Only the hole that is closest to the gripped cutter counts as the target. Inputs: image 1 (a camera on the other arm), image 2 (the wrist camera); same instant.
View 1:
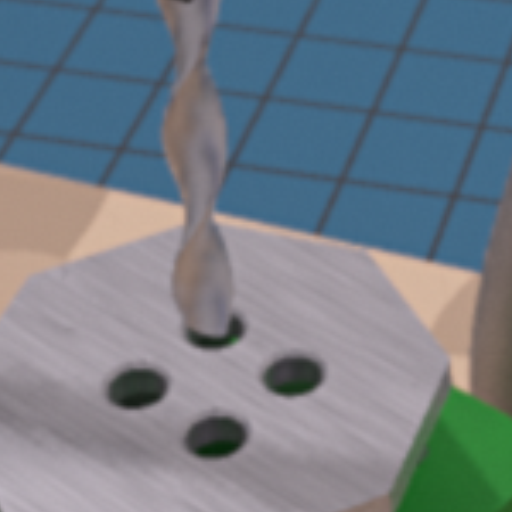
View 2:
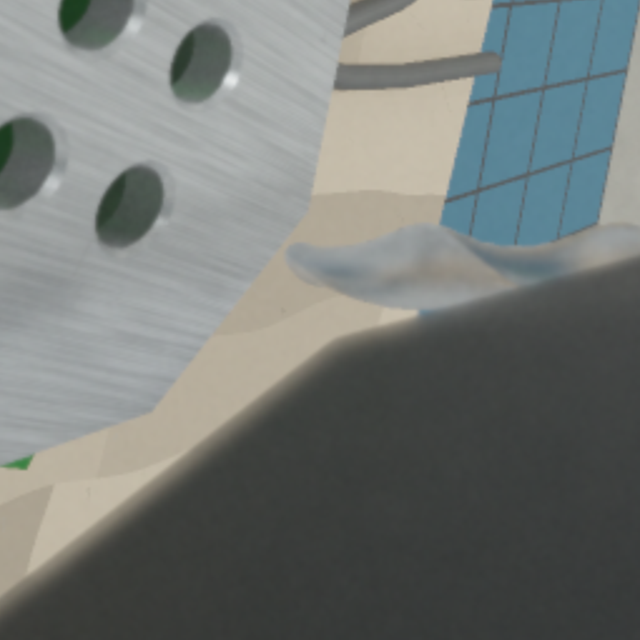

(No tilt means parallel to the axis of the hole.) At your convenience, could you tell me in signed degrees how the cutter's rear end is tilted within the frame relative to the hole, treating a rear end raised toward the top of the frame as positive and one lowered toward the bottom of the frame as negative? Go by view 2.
+14°

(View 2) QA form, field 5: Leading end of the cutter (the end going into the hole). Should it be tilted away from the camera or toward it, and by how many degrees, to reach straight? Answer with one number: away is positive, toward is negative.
-9°

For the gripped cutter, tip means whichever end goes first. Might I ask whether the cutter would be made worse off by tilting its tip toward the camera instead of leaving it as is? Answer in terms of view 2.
No

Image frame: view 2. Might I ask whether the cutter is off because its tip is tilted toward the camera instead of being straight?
No
